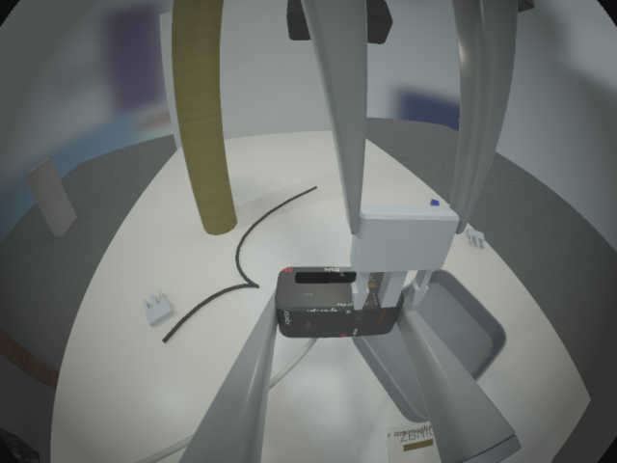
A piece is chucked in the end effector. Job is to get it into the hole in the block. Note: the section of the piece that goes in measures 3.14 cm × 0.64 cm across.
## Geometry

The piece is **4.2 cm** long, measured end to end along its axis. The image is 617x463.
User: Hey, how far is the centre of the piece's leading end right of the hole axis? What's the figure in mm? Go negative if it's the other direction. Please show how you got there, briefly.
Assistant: Leading end at (386, 302), hole at (331, 277)
Gap along the axis ≈ 0.1 mm
Pushed straight in, it lands at (386, 302)
Its miss has a component of 59.0 px right
Scale that way ≈ 2.31 px/mm
Offset = 59.0 / 2.31 = 25.5 mm
So: 25.5
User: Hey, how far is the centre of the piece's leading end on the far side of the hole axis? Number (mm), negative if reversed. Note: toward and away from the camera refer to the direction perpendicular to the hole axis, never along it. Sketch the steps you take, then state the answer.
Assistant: Leading end at (386, 302), hole at (331, 277)
Gap along the axis ≈ 0.1 mm
Pushed straight in, it lands at (386, 302)
Its miss has a component of 15.1 px toward the camera
Scale that way ≈ 1.62 px/mm
Offset = 15.1 / 1.62 = 9.3 mm
So: -9.3
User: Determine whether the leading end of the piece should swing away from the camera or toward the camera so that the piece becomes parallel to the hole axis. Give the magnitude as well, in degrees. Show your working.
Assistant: If it were straight, the piece would be seen about 44° from end-on
It's seen about 44° from end-on
Its rear end leans 44 - 44 = 0°
So: 0°
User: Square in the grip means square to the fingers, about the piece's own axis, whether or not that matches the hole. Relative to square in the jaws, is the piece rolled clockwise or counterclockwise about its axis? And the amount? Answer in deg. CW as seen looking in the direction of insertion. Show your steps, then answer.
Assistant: Across its leading end, its midline runs from (353, 303) to (416, 299)
Square in the fingers, that would run from (353, 303) to (416, 299)
So it's rolled about 0°
So: 0°
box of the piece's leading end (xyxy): [352, 294, 419, 310]
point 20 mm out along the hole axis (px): (334, 240)
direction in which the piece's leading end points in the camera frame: [0.00, 0.86, 0.52]
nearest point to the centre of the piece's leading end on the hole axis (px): (331, 277)
